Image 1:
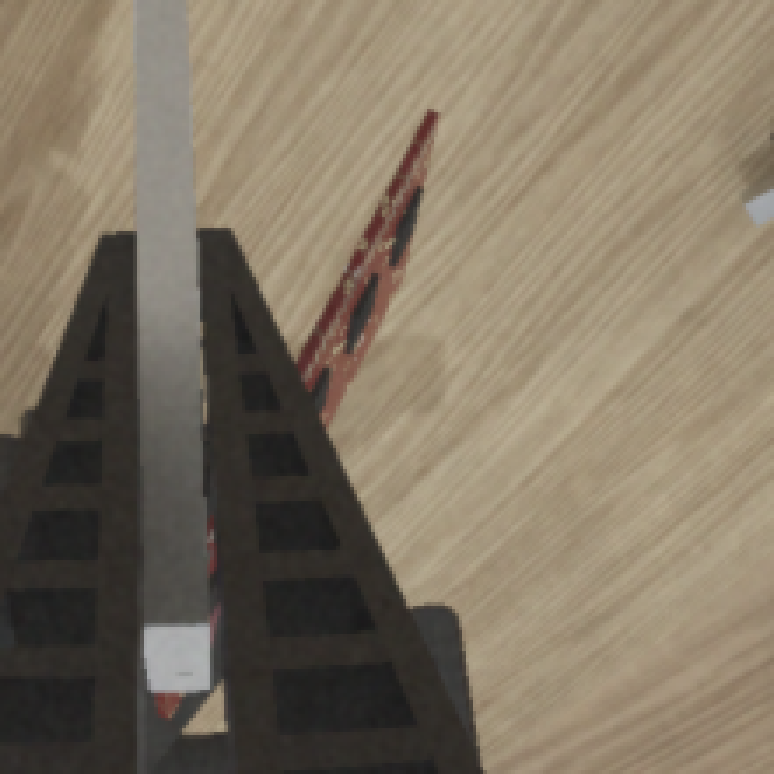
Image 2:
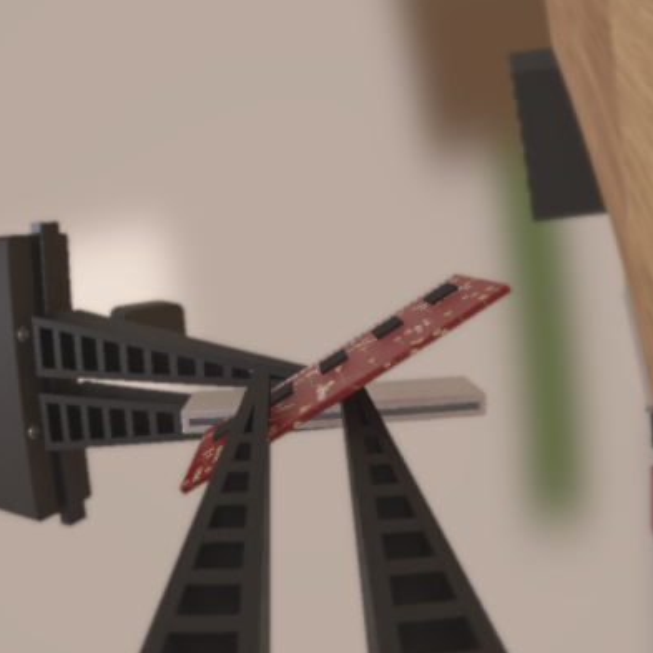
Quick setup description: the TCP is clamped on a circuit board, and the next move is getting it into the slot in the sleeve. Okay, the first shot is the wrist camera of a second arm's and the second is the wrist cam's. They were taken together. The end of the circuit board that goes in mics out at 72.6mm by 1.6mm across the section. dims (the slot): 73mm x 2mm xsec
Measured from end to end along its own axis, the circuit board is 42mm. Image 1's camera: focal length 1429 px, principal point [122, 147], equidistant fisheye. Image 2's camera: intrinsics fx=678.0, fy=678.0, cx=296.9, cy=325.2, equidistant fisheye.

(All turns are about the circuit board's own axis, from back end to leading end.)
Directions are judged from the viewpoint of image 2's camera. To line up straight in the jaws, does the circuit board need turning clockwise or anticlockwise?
Clockwise
